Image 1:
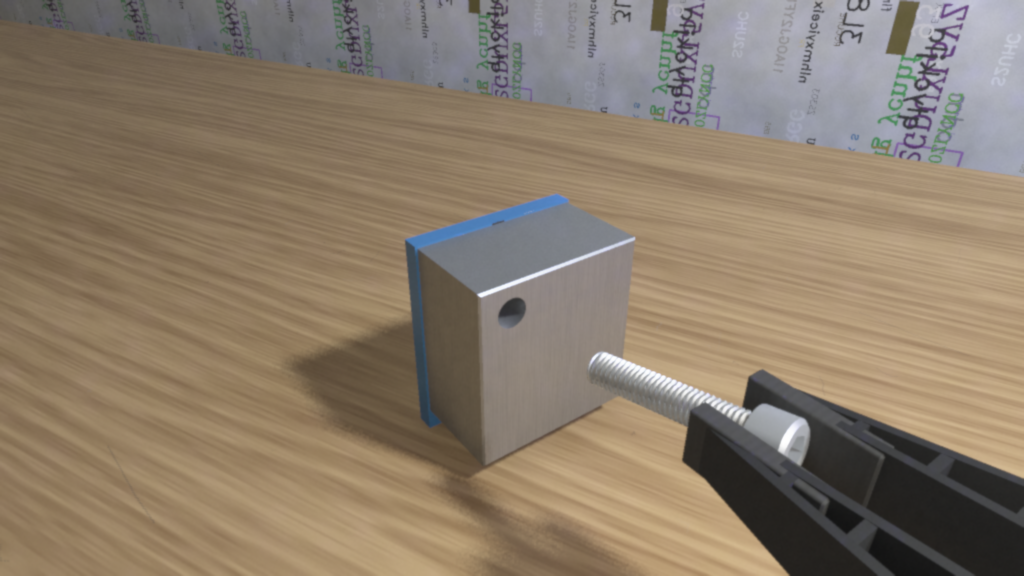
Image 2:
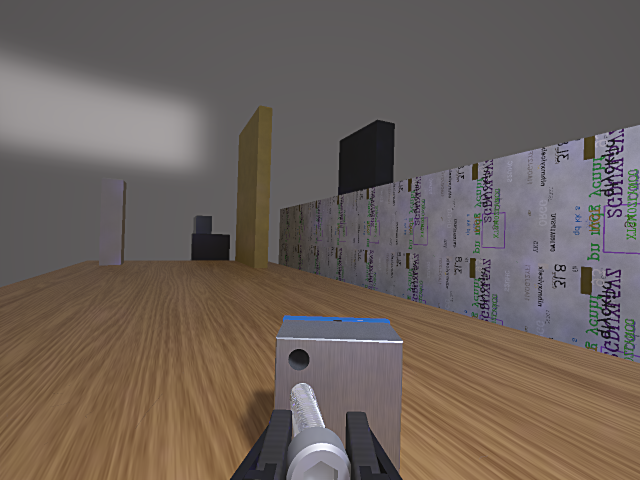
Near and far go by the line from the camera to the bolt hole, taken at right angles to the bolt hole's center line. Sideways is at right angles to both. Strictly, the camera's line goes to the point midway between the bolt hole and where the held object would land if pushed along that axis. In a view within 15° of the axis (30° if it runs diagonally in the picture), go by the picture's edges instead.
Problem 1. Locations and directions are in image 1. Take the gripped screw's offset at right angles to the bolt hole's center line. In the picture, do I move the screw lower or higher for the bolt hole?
Move it lower in the picture.

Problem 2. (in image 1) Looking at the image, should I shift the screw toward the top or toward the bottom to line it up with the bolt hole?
Shift it toward the bottom of the image.

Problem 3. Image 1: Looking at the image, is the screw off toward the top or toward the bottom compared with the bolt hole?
It's off toward the top of the image.

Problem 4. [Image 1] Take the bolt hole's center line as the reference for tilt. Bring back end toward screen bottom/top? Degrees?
Toward screen bottom, 11.0°

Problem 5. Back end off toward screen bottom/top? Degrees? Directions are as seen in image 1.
Toward screen top, 11.0°

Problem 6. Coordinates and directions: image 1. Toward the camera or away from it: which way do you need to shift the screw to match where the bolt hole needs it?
Toward

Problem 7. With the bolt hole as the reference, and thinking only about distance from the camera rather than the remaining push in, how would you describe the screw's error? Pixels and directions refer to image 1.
Further from the camera than the target
